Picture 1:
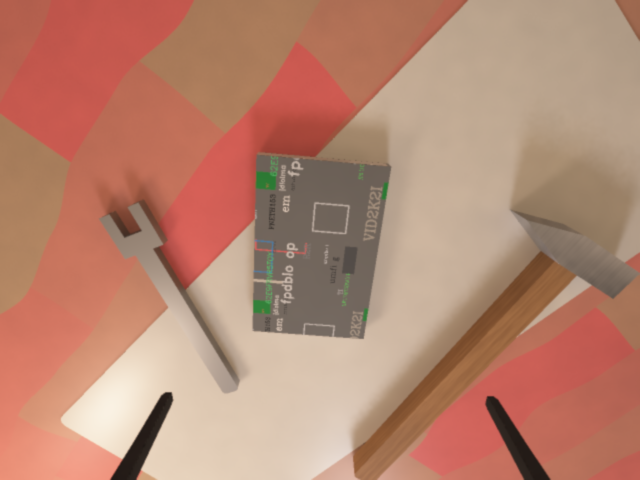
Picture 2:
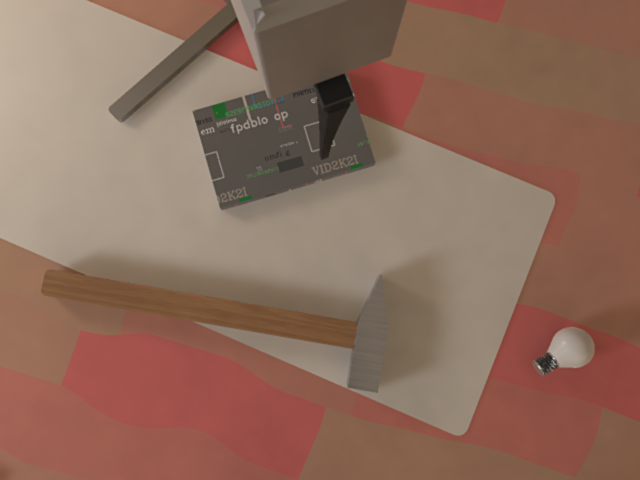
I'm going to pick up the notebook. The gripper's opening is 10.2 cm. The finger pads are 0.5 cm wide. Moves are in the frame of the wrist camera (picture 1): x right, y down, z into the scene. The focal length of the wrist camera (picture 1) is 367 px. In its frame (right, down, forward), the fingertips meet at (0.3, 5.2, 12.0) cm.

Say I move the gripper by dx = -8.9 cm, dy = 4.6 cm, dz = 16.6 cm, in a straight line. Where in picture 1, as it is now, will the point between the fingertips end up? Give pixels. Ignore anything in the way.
(209, 365)

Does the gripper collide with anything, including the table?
No.
